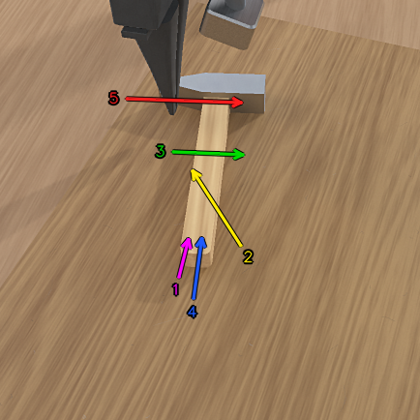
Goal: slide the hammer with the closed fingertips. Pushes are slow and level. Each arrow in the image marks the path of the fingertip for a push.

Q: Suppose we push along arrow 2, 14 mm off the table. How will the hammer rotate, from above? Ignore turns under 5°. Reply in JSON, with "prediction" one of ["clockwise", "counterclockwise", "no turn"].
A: {"prediction": "clockwise"}
